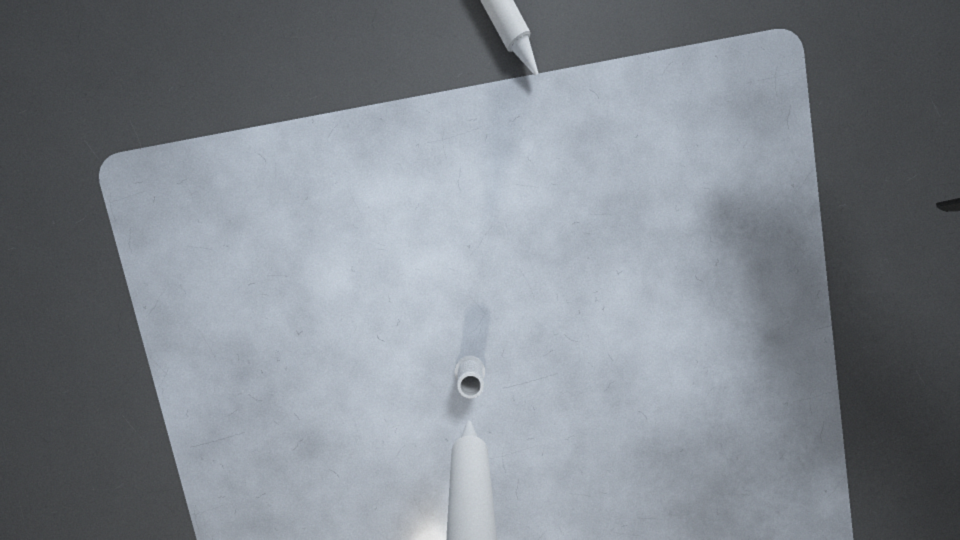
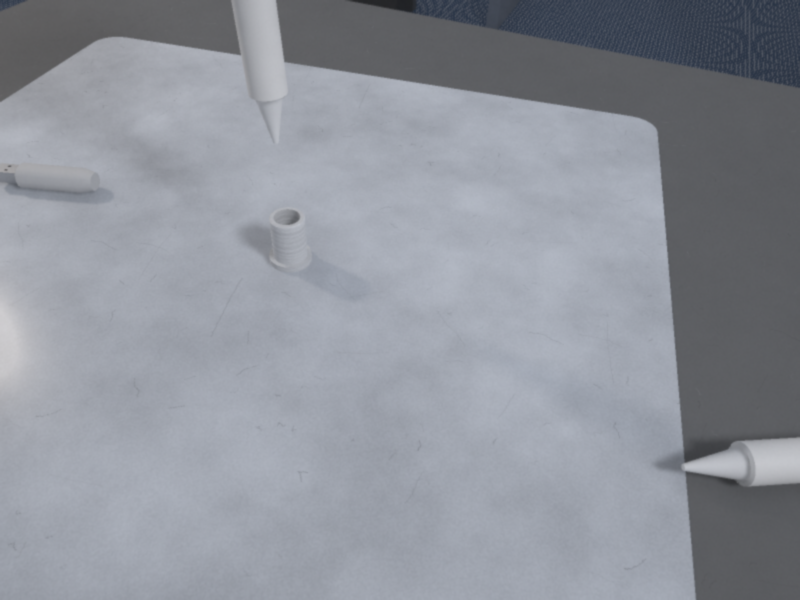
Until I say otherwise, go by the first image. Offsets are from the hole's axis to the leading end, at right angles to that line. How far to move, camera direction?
3 mm toward the camera.
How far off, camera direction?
3 mm too far from the camera.
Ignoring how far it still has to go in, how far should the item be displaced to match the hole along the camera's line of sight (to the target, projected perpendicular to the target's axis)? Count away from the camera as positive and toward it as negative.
-3 mm
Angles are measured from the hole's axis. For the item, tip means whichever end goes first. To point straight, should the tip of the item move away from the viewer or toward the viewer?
away
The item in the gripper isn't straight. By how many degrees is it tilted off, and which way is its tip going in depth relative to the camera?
4°, tip toward the camera
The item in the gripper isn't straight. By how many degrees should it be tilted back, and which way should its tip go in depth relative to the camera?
4°, tip away from the camera
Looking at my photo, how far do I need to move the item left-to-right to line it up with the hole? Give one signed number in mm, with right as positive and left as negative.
+2 mm
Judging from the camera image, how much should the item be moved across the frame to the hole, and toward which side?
2 mm toward the right
